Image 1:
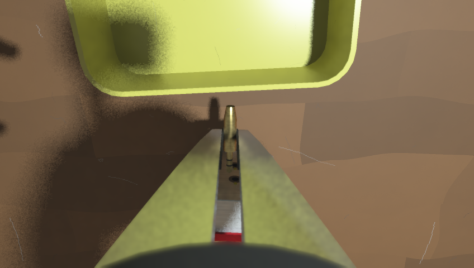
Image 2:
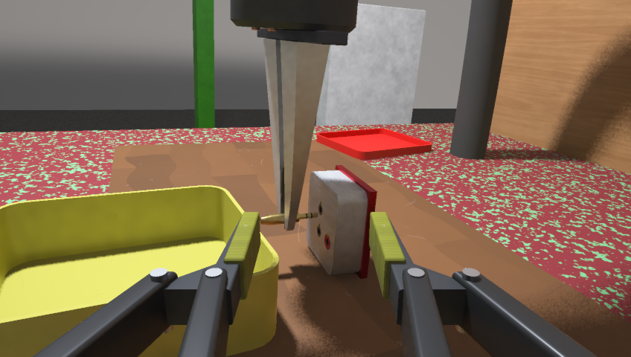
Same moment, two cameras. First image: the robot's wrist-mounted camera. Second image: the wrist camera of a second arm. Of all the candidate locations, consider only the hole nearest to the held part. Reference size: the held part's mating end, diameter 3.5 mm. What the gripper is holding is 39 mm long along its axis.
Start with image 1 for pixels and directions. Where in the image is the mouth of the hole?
(235, 179)

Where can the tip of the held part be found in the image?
(229, 171)

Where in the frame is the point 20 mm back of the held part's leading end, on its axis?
(229, 139)

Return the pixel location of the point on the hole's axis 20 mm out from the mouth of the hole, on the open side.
(237, 147)

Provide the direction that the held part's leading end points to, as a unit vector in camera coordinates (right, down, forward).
[-0.03, 0.92, 0.38]

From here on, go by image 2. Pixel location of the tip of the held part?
(317, 214)

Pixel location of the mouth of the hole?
(320, 209)

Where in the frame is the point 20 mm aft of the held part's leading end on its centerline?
(289, 217)

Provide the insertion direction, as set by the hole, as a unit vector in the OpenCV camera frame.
[0.94, -0.05, 0.34]

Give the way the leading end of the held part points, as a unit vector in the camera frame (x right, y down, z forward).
[0.93, -0.06, 0.37]

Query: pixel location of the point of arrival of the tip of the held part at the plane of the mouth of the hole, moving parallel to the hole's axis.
(322, 214)

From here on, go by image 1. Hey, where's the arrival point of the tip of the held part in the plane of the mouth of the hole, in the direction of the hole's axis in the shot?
(228, 177)

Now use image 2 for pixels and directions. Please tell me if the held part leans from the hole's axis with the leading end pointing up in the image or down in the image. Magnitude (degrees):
1.3° up

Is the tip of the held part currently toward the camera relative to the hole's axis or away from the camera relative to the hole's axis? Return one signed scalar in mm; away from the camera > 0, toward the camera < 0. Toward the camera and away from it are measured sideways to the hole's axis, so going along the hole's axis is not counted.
-2.5

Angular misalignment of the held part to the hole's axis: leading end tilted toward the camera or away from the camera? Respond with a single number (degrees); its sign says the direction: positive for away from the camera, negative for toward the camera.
1.7

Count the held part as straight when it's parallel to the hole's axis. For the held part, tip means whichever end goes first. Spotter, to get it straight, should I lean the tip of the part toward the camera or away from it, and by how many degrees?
Toward the camera, 1.7°
